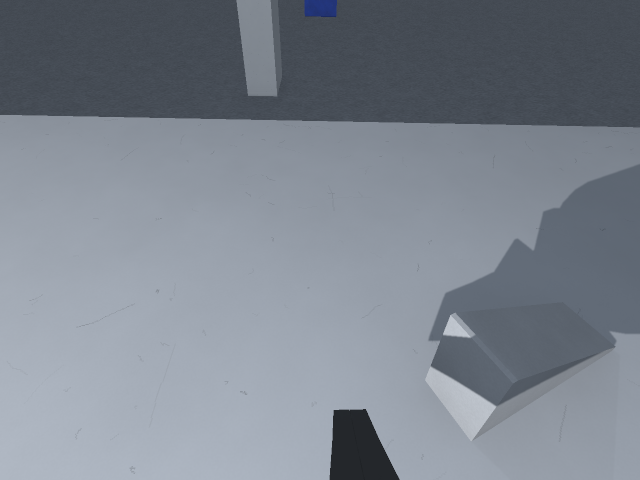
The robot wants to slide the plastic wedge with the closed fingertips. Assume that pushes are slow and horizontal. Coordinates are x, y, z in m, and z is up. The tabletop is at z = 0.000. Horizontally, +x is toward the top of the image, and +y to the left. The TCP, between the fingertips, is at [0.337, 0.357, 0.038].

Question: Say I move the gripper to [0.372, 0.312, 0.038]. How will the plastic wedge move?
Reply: It slides, and turns clockwise by about 10° (seen from above).
